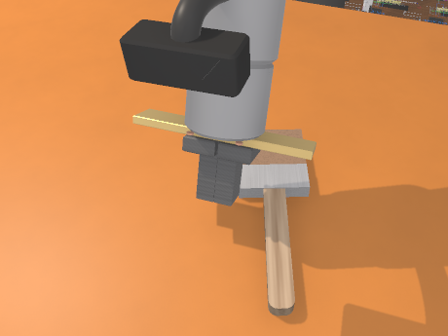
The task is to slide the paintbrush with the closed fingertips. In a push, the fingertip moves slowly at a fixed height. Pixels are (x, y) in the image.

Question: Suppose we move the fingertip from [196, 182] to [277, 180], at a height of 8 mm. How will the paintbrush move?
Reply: It slides, and turns clockwise by about 20° (seen from above).
